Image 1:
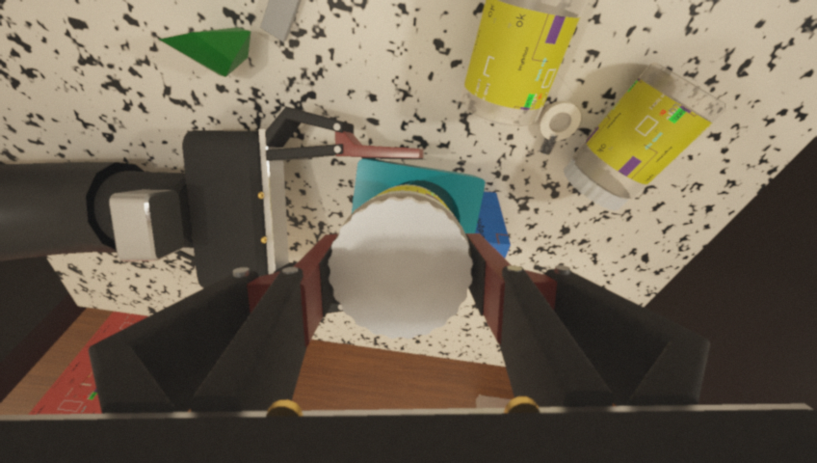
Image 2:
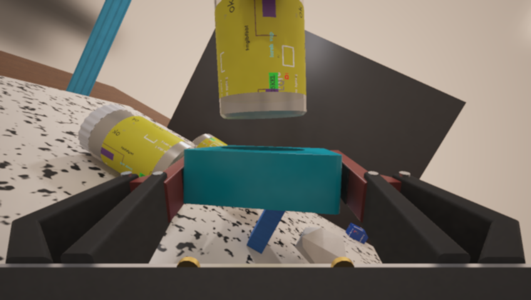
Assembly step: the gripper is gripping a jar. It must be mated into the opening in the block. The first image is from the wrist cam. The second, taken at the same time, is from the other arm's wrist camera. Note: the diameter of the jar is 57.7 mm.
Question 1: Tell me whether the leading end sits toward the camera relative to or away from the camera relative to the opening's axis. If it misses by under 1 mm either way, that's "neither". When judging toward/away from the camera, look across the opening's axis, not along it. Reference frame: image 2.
Toward
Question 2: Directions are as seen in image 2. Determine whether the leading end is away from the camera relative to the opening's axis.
No
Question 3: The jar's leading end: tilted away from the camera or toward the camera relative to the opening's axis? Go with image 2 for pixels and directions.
Away
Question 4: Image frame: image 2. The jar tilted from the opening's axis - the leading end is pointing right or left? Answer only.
Right
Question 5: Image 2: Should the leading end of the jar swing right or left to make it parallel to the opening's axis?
Left
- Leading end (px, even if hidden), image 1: (407, 229)
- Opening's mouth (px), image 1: (417, 223)
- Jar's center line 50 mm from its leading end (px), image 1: (404, 246)
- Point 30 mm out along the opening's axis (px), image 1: (419, 233)
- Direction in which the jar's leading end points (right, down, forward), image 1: [0.03, -0.17, 0.99]
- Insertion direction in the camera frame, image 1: [-0.02, -0.24, 0.97]
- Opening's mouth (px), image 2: (262, 148)
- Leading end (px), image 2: (263, 117)
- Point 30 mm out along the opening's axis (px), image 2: (264, 106)
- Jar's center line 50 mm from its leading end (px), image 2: (260, 40)
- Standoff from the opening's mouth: 22 mm
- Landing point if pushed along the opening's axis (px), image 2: (262, 148)
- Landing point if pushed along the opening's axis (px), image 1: (407, 222)
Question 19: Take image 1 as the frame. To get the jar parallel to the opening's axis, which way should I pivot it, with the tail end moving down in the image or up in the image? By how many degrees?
Down, 3.9 degrees
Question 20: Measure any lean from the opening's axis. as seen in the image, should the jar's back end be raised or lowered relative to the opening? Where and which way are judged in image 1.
it should be lowered.
